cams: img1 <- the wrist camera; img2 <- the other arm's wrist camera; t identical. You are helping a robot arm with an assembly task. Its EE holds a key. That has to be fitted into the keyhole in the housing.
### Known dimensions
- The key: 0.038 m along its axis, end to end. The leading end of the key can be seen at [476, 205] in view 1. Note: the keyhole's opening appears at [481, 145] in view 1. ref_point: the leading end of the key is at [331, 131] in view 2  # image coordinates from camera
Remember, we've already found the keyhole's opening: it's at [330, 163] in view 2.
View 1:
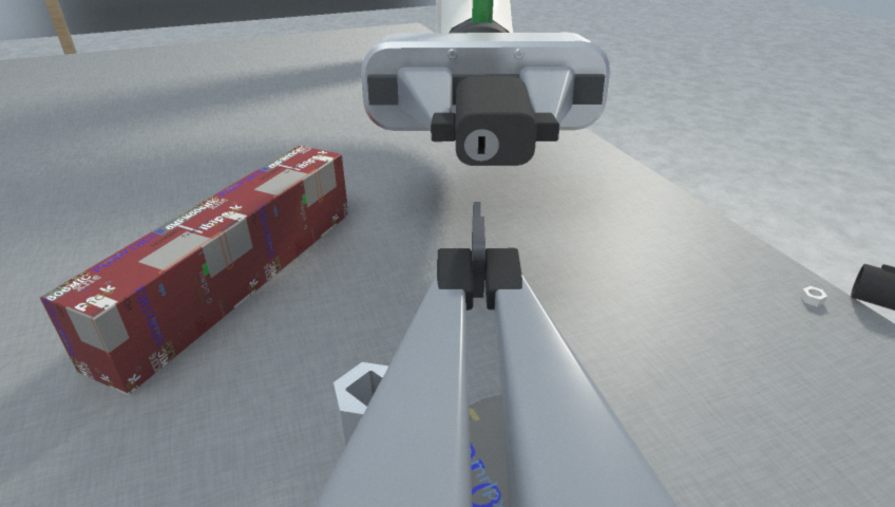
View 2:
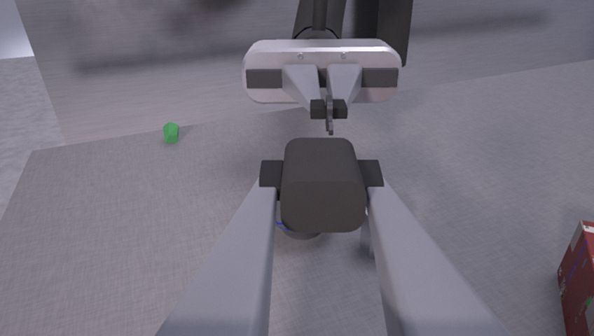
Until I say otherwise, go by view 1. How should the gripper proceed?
Move the key 3.0 mm right and 1.3 mm toward the camera. Then guide it straight in.
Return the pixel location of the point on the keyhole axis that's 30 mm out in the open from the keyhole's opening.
[484, 185]
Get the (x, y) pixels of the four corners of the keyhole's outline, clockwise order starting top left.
[478, 136], [485, 136], [485, 154], [477, 154]
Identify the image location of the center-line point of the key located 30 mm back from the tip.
[478, 260]
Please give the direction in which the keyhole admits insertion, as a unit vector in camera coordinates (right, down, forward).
[0.01, -0.60, 0.80]
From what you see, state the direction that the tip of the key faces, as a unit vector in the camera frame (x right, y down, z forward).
[0.03, -0.58, 0.81]
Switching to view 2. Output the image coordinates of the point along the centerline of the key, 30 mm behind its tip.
[328, 112]
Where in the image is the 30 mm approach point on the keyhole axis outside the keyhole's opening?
[327, 136]
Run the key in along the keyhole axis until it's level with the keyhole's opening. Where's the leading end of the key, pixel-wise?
[337, 166]
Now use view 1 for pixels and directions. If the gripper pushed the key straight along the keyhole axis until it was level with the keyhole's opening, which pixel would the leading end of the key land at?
[473, 149]
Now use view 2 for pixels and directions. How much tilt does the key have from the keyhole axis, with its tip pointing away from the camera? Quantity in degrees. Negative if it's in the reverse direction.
+0.9
